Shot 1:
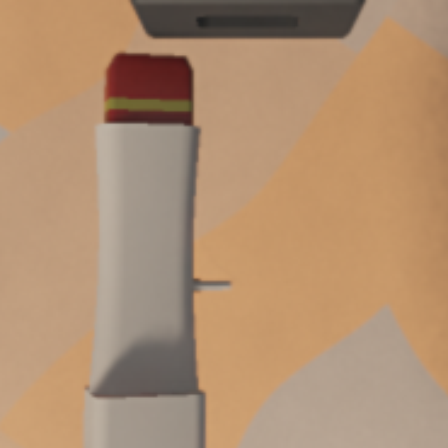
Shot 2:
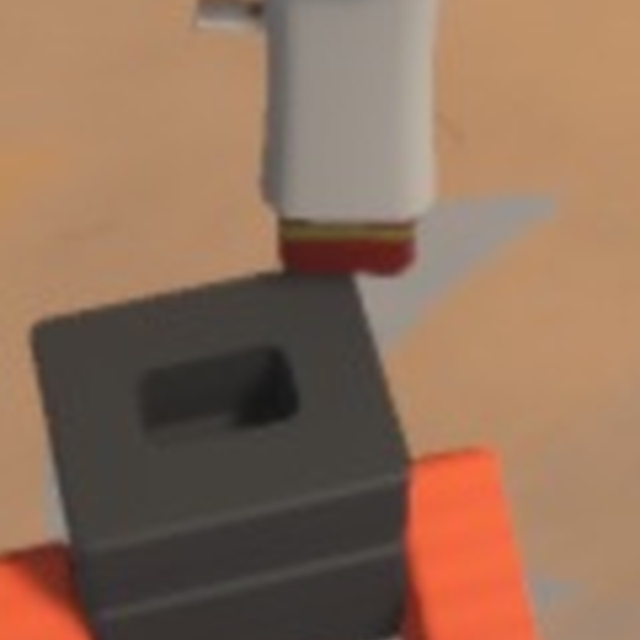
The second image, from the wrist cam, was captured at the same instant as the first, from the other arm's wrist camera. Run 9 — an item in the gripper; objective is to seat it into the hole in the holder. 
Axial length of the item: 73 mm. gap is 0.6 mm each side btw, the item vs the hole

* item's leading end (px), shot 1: [149, 57]
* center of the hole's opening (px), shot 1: [247, 22]
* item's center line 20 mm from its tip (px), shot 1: [146, 256]
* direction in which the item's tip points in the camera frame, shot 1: [0.00, -0.99, 0.15]
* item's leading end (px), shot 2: [346, 251]
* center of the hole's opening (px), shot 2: [216, 395]
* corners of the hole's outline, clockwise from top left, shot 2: [129, 374], [283, 340], [304, 416], [148, 451]
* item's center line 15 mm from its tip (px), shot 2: [348, 104]
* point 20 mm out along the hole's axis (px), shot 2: [202, 205]
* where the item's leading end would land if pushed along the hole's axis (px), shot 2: [346, 269]
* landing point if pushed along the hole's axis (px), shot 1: [149, 36]

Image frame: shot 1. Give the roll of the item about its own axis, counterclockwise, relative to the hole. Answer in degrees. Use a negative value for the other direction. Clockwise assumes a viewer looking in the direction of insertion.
-16

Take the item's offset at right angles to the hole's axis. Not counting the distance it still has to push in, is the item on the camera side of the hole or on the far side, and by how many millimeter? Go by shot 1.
On the far side, 7.5 mm.

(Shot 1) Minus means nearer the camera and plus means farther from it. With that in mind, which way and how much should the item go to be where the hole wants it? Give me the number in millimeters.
-7.5 mm

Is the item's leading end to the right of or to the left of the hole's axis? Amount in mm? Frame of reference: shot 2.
8.3 mm right

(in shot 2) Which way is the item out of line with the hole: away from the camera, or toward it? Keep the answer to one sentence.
It is out of line away from the camera.

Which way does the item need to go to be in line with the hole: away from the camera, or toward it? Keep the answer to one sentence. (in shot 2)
It needs to go toward the camera.
